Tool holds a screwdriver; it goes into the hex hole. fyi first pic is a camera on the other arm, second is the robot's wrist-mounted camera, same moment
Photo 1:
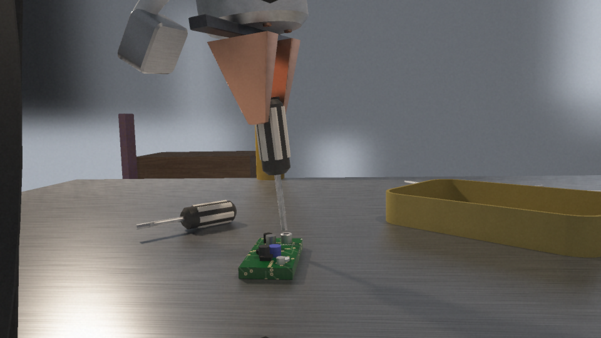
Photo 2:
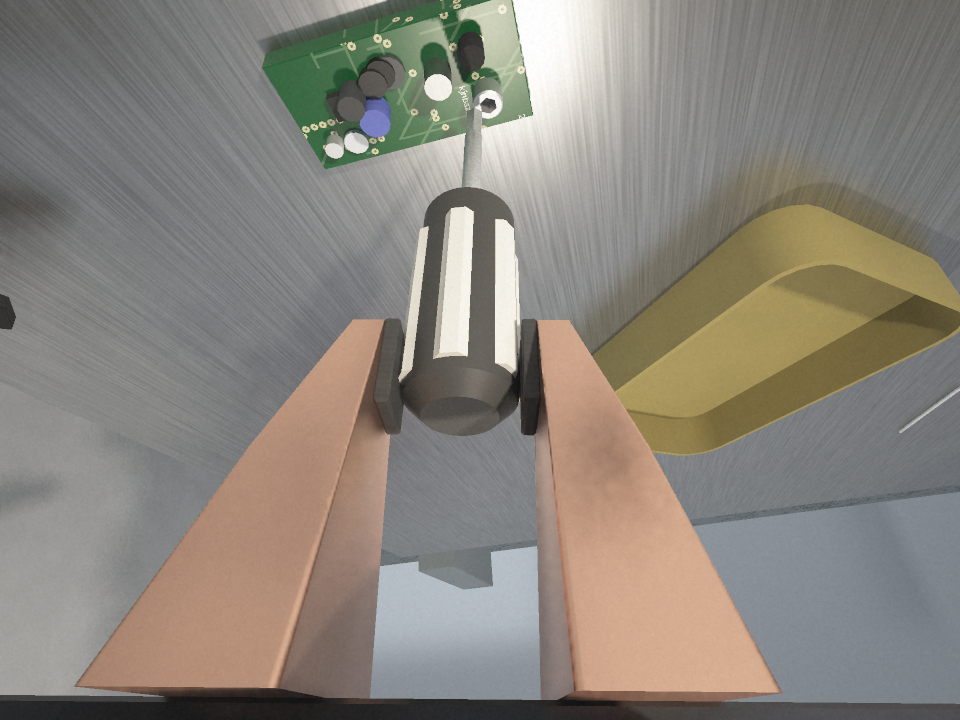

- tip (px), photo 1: (284, 230)
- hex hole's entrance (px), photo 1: (286, 233)
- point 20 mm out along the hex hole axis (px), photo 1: (285, 204)
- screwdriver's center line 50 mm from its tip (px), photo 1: (274, 155)
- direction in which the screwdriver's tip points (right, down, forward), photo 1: [0.12, 0.98, 0.16]
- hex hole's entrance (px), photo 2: (488, 105)
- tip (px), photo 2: (474, 114)
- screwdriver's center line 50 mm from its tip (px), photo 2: (467, 255)
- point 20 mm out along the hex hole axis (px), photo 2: (494, 157)
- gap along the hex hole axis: 3.2 mm
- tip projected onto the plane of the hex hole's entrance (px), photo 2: (473, 107)
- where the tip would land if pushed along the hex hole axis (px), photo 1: (284, 234)
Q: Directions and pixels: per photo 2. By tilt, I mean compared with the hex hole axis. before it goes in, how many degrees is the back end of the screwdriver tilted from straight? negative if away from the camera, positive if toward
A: +5°
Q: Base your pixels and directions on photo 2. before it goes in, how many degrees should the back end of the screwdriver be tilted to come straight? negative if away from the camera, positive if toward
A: -5°
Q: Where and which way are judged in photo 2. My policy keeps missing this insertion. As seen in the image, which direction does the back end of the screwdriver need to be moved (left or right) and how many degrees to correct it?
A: Right, 4 degrees
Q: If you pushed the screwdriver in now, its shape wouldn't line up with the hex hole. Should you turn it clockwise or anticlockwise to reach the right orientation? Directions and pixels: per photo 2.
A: Turn it anticlockwise.
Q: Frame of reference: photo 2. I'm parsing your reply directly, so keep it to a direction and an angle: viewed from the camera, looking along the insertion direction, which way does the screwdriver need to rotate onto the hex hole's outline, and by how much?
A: counterclockwise 13°
